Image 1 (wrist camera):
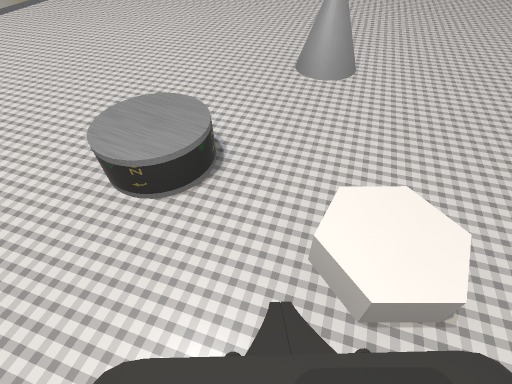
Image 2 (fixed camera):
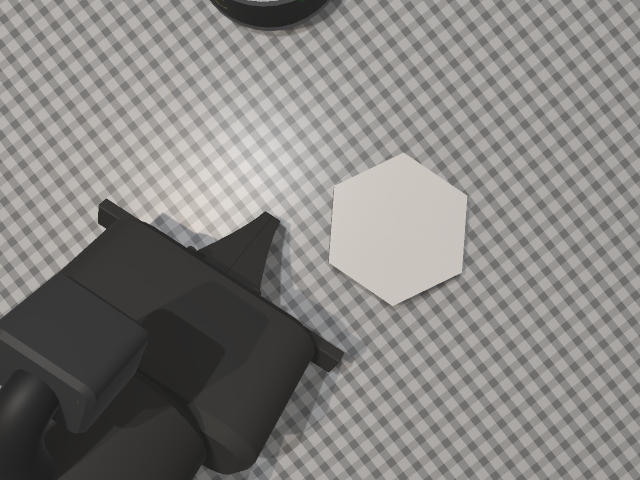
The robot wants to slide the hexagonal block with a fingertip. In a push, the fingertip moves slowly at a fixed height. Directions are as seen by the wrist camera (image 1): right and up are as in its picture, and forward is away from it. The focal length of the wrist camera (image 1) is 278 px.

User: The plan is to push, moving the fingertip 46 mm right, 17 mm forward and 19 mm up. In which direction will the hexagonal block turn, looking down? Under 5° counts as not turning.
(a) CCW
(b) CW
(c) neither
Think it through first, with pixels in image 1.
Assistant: The push goes from [280, 309] to [365, 259].
In image 1, it goes mostly right.
The center of mass is at [384, 247].
The push's line passes through the center of mass.
Pushing right, through the center of mass, slides it with almost no turn.
Answer: c

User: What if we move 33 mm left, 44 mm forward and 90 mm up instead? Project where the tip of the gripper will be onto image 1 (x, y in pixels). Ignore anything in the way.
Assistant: [221, 135]

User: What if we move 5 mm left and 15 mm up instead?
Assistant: [268, 277]
